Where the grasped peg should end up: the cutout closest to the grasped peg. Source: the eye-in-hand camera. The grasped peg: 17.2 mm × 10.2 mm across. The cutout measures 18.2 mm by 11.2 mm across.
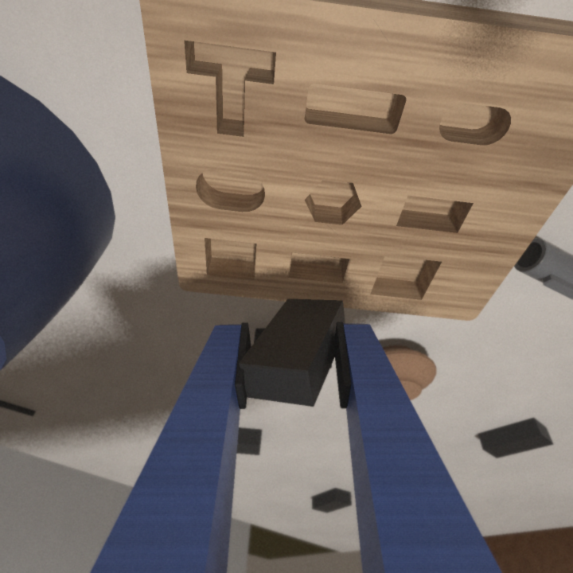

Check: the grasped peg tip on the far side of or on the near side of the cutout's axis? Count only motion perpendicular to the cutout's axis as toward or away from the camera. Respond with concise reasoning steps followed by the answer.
Tip at [316, 313], cutout at [318, 269]
Gap along the axis ≈ 15.1 mm
Pushed straight in, it lands at [316, 278]
Its miss has a component of 9.3 px to the far side
Scale that way ≈ 2.19 px/mm
Offset = 9.3 / 2.19 = 4.2 mm
Final answer: Far side
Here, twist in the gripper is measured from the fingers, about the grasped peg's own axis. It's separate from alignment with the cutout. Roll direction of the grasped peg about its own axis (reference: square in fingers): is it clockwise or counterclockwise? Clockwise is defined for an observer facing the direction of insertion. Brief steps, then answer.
Across its tip, its midline runs from [290, 312] to [344, 315]
Square in the fingers, that would run from [290, 309] to [344, 318]
So it's rolled about 8° counterclockwise
Final answer: Counterclockwise
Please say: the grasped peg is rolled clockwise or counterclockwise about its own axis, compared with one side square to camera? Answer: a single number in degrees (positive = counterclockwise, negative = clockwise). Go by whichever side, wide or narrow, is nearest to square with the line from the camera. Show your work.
Across its tip, its midline runs from [290, 312] to [344, 315]
Square to the camera, that would run from [292, 299] to [341, 328]
So it's rolled about 33° counterclockwise
Final answer: 33
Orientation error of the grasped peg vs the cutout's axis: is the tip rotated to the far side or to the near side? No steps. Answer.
Far side
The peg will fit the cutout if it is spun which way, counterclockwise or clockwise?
clockwise
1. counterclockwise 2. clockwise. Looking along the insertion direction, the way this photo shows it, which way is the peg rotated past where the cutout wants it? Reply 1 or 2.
1
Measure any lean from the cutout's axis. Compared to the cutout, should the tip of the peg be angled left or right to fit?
Left.
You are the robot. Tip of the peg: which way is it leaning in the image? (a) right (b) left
a
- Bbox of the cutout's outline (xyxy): [288, 253, 349, 284]
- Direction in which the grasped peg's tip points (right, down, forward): [0.35, -0.43, 0.83]
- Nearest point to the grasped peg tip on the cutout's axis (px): [318, 304]
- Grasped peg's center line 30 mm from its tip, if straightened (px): [317, 405]
